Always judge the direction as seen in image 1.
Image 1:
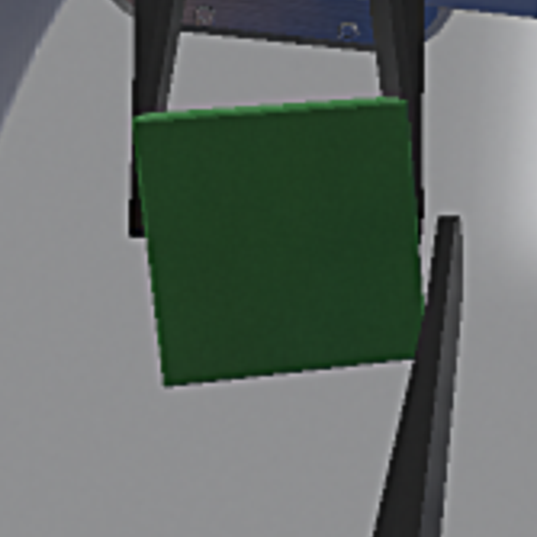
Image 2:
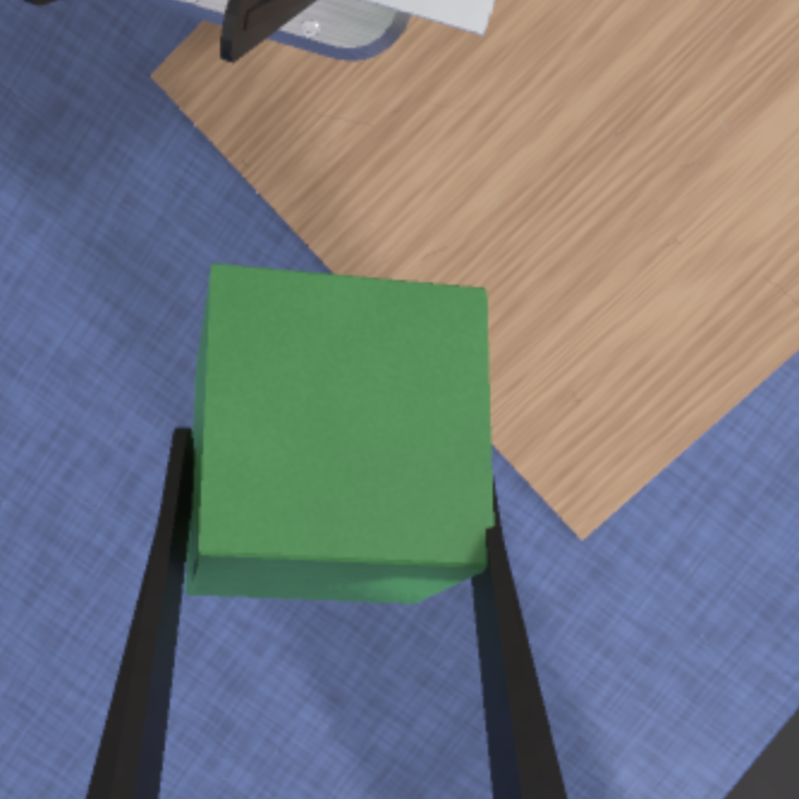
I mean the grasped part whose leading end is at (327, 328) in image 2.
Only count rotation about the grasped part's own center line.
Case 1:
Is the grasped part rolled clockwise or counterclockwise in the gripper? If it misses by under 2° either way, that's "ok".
Counterclockwise
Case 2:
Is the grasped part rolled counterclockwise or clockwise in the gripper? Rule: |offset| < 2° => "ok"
Counterclockwise
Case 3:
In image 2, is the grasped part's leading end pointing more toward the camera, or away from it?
Away
